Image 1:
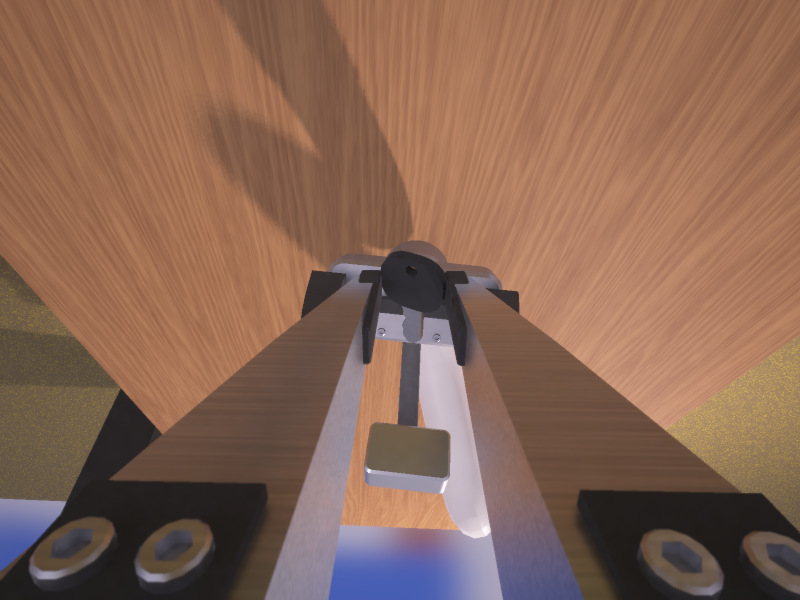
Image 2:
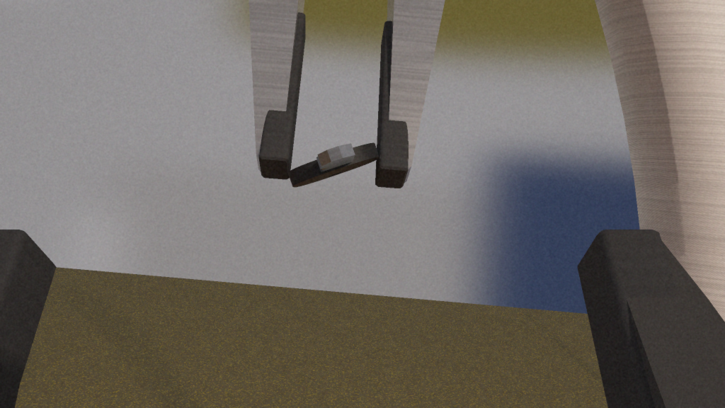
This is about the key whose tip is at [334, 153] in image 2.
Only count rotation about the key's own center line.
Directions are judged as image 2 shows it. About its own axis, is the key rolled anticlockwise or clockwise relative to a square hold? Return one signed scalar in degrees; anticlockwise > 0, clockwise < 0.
23

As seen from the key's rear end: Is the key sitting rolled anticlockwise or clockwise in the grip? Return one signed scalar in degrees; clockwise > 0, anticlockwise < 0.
23
